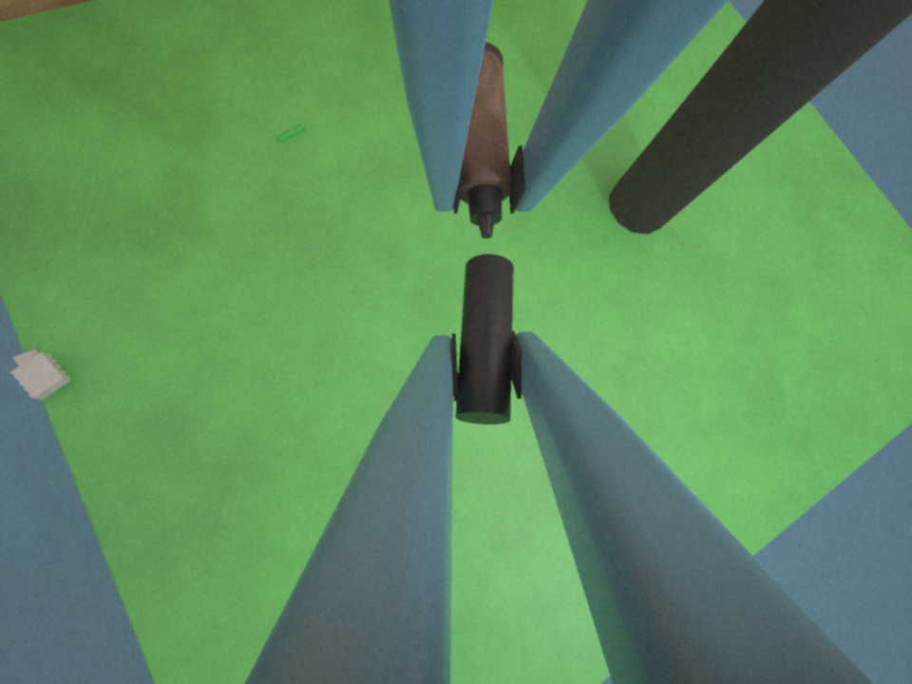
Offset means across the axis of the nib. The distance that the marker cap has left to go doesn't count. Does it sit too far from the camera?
Yes.
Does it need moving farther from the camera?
No.
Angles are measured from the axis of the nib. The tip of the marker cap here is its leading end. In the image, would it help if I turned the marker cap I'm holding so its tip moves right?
No
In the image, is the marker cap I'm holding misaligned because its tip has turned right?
Yes
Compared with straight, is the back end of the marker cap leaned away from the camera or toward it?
Toward the camera
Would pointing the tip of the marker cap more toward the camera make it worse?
No
